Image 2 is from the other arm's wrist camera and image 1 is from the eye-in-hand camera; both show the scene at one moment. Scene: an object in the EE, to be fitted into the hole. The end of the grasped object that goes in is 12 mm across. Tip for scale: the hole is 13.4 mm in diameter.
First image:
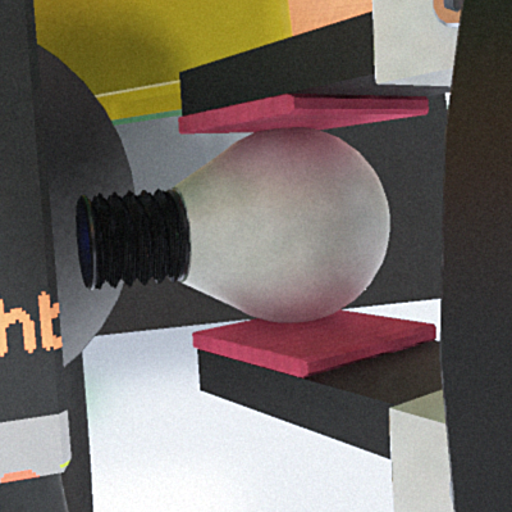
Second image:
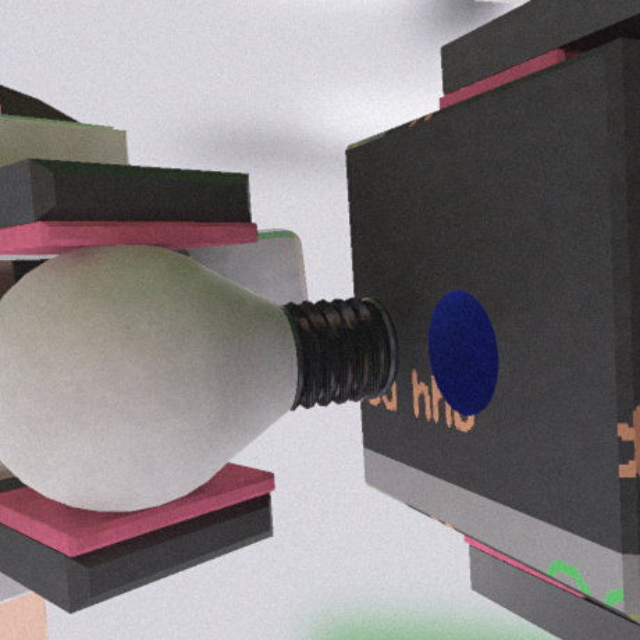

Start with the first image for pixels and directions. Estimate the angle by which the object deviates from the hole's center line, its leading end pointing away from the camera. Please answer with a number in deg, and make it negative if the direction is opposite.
-1
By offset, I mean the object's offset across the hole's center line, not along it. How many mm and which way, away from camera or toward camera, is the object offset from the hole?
10.6 mm toward the camera.
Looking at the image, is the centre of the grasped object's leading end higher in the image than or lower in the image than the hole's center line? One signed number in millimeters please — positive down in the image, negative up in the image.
0.3
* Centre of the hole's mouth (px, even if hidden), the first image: (37,244)
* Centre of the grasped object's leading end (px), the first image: (82,242)
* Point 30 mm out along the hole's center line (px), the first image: (246,226)
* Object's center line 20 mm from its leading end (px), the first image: (237,229)
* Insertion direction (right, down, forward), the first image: [-0.96, 0.09, -0.25]
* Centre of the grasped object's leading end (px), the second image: (375,346)
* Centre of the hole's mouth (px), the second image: (460,353)
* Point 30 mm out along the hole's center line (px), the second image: (170,389)
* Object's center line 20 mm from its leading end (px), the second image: (201,366)
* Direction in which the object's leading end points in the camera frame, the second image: [0.85, -0.08, 0.51]
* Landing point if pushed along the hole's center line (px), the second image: (411,342)
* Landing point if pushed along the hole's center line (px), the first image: (43,246)
